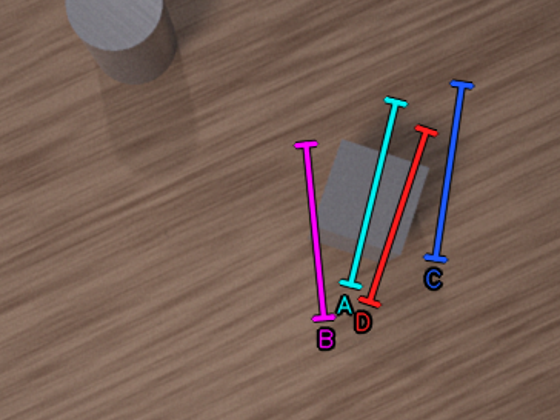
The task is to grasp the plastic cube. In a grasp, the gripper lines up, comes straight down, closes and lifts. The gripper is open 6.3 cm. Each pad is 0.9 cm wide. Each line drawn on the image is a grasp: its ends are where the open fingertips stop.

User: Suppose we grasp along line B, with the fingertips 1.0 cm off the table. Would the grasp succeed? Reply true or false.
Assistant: false
